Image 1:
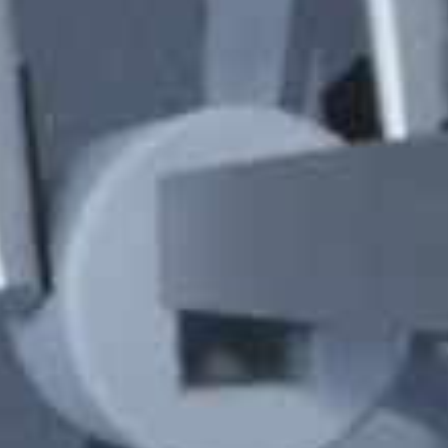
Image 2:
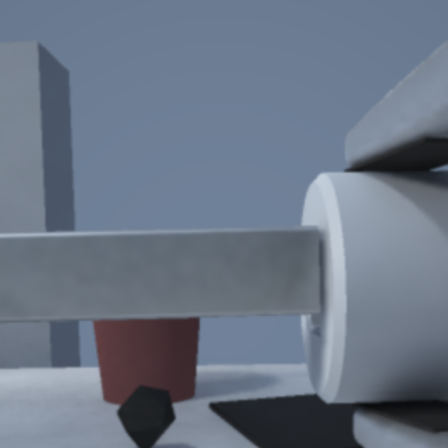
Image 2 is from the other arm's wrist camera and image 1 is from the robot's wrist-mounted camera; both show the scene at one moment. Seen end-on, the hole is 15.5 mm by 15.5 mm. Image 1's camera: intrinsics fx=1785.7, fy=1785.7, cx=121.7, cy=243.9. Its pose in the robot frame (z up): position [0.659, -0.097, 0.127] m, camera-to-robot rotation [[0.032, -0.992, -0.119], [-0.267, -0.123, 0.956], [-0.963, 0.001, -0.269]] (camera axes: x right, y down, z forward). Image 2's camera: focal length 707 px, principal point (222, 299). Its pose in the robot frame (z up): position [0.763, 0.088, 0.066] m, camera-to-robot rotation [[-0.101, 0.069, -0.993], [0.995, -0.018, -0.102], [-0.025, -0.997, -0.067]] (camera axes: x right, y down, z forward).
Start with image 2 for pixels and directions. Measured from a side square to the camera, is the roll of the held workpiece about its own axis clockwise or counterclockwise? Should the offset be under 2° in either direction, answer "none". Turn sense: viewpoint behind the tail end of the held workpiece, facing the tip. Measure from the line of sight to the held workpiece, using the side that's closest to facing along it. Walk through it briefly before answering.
Across its tip, its midline runs from (311, 227) to (313, 312)
Square to the camera, that would run from (311, 227) to (313, 312)
So it's rolled about 0°
Final answer: none
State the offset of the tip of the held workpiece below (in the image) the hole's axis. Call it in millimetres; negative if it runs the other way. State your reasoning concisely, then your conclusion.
Tip at (312, 270), hole at (311, 287)
Gap along the axis ≈ 1.2 mm
Pushed straight in, it lands at (319, 270)
Its miss has a component of 17.3 px up in the image
Scale that way ≈ 5.42 px/mm
Offset = 17.3 / 5.42 = 3.2 mm
Final answer: -3.2
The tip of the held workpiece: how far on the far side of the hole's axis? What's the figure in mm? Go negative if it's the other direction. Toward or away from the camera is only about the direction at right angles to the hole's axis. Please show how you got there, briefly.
Image 2: tip at (312, 270), hole at (311, 287)
Image 1: tip at (221, 239), hole at (248, 318)
Let g be the gap along the axis, d the offset away from image 2's camera, and s the offset downward in image 2
s ≈ -3.2 mm
In image 2 it looks -0.2 mm out along the axis: 0.99 g + 0.15 d = -0.2
In image 1 it looks -8.5 mm across the axis (down is positive): 0.99 d - 0.14 s = -8.5
Solving: g = 1.2 mm, d = -9.0 mm
Final answer: -9.0
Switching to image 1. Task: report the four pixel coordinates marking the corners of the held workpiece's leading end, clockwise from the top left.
(155, 173), (282, 170), (287, 303), (159, 309)
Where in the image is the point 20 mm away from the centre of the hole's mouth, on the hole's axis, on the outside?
(314, 324)
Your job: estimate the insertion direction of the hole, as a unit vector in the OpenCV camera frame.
[-0.27, 0.01, 0.96]
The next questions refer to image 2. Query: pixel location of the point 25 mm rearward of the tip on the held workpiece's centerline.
(171, 273)
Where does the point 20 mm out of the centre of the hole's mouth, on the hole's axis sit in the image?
(207, 290)
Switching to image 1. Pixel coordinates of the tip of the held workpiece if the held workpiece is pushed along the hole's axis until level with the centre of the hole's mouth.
(218, 239)
